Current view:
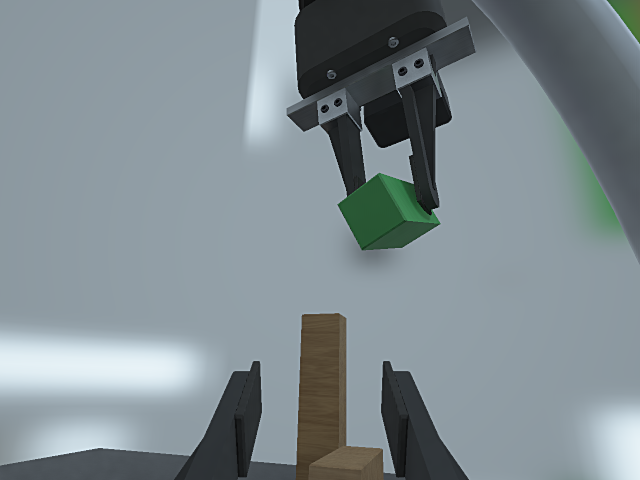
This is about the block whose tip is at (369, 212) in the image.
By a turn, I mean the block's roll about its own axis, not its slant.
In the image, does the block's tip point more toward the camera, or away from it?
Toward
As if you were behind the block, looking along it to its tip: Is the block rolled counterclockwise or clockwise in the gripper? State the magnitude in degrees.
16° clockwise
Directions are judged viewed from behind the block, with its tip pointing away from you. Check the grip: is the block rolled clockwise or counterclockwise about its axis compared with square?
Clockwise
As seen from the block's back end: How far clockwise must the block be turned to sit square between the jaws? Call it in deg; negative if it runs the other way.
-16
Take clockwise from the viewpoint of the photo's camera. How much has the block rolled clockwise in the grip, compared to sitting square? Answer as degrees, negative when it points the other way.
-16
